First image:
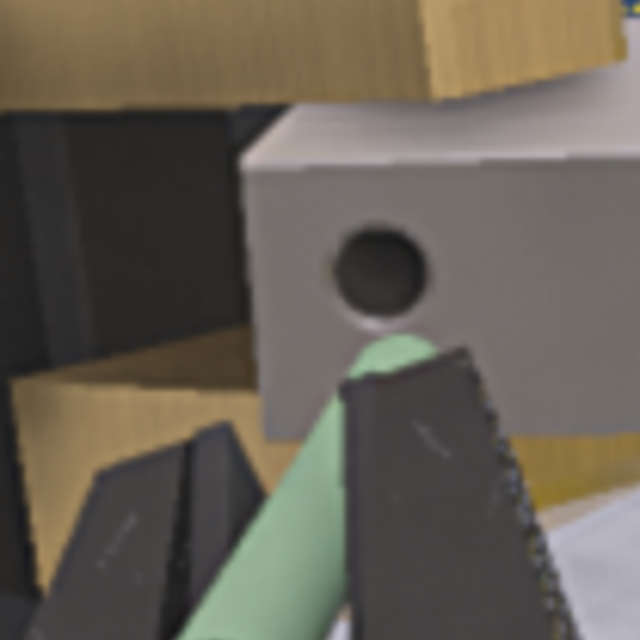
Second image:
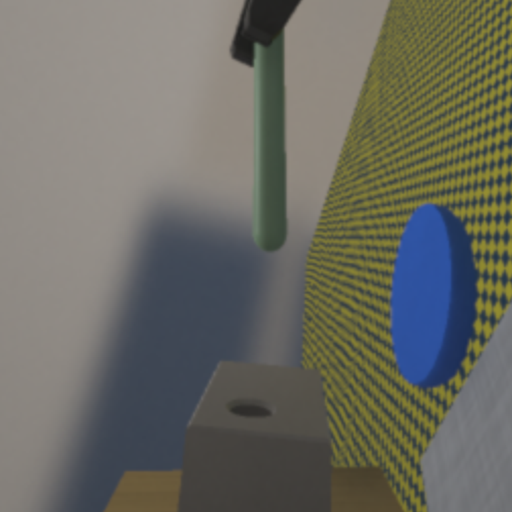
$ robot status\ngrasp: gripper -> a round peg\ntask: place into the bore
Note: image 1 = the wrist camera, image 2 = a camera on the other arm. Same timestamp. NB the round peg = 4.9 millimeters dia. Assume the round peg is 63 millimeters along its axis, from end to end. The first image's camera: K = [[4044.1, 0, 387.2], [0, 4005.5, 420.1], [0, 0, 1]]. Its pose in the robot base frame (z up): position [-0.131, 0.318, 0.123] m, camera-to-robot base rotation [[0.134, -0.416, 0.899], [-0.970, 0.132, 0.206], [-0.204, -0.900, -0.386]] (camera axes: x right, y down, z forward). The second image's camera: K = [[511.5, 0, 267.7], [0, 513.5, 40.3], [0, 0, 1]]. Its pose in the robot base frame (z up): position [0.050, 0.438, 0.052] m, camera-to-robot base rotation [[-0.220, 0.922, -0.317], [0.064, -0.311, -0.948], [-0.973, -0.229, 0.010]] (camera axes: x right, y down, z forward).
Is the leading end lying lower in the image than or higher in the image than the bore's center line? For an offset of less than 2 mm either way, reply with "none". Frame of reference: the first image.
none
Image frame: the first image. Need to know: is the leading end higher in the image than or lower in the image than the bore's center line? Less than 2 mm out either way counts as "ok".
ok
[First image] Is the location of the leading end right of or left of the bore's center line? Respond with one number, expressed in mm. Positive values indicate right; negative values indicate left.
4
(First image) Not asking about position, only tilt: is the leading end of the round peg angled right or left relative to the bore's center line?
left
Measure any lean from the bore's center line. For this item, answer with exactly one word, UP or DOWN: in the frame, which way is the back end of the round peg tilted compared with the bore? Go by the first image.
UP
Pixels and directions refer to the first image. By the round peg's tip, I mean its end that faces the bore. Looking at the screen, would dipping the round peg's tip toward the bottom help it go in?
No
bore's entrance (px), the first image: (379, 276)
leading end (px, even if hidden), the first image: (406, 374)
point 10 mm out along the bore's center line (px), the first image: (347, 320)
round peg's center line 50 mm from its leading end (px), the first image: (269, 617)
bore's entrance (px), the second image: (251, 407)
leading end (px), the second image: (270, 251)
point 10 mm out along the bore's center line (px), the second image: (257, 317)
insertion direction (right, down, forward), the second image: [-0.07, 0.95, -0.32]
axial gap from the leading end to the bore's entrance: 18 mm
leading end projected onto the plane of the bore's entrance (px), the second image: (261, 396)
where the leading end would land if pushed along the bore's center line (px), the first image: (457, 291)
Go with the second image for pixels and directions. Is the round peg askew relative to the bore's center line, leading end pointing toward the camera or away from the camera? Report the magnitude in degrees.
toward, 4 degrees
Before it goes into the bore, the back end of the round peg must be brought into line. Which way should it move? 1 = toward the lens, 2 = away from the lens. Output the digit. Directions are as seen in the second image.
1
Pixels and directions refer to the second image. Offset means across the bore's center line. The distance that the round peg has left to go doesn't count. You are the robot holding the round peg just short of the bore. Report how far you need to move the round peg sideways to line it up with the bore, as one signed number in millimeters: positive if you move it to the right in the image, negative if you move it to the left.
-1 mm
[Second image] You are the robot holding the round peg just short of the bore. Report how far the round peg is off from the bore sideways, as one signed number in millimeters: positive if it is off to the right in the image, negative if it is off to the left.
+1 mm
